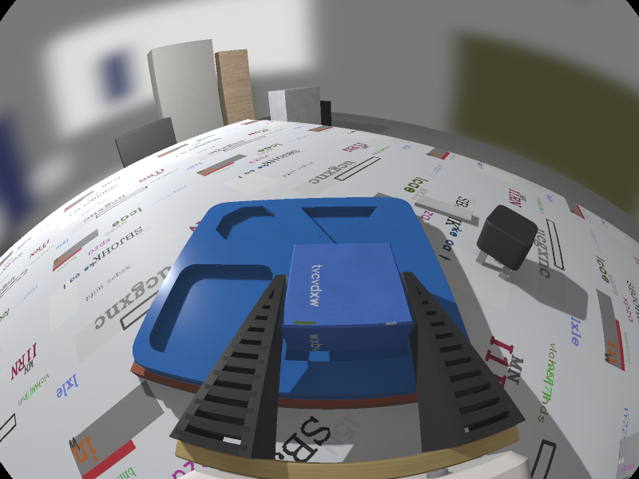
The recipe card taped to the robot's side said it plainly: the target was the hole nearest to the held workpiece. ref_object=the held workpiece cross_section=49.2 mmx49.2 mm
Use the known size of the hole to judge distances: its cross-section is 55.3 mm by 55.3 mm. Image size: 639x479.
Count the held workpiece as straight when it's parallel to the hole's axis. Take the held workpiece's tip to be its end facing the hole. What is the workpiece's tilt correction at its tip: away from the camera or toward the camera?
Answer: The tip needs 2° away from the camera.

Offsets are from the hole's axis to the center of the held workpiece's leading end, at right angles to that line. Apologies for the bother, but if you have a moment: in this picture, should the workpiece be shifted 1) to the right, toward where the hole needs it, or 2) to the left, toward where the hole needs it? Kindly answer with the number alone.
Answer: 1

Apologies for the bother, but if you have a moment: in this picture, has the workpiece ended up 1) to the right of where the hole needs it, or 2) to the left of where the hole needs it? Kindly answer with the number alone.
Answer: 2

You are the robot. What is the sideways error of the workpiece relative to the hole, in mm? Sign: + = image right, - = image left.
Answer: -1.0 mm
